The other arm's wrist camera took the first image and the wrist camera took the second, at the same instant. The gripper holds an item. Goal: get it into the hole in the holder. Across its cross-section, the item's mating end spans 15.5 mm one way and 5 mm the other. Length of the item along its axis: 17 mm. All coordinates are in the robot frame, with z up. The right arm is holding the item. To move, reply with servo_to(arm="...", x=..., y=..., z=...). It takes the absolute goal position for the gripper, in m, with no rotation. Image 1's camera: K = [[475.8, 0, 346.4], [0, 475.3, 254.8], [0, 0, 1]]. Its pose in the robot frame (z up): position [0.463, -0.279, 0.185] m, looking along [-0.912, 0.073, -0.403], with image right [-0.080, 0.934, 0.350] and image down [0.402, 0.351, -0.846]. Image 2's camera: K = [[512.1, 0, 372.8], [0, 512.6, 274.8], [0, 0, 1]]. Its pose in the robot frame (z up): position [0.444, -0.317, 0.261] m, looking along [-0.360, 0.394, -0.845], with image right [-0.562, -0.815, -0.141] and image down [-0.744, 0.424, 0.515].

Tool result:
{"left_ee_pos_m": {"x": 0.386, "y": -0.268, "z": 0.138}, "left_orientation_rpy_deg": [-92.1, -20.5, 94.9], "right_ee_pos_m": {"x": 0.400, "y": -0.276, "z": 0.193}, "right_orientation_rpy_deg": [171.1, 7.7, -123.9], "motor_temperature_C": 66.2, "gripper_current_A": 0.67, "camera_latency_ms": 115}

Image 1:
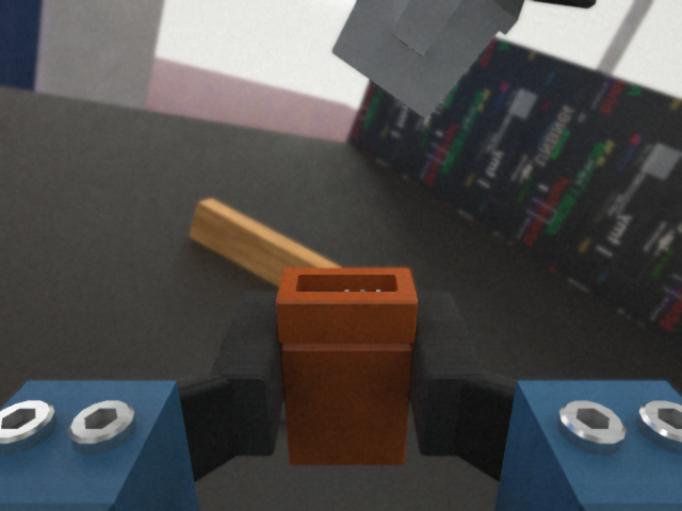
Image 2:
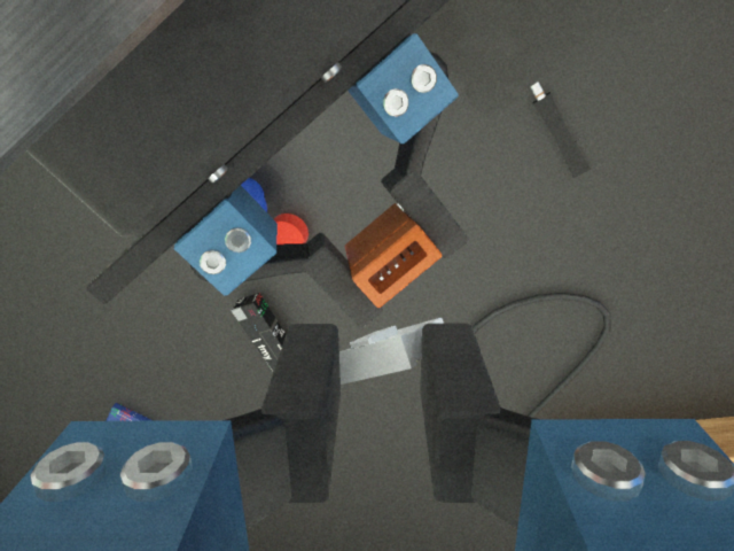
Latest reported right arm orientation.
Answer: [171.1, 7.7, -123.9]

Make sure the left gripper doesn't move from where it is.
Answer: servo_to(arm="left", x=0.386, y=-0.268, z=0.138)

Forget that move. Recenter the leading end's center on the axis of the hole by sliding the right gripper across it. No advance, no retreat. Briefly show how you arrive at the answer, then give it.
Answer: Now at {"x": 0.400, "y": -0.276, "z": 0.193}
Move by {"x": 0.004, "y": -0.004, "z": -0.002}
x: 0.400 + 0.004 = 0.404
y: -0.276 - 0.004 = -0.280
z: 0.193 - 0.002 = 0.191
Final answer: servo_to(arm="right", x=0.404, y=-0.280, z=0.191)
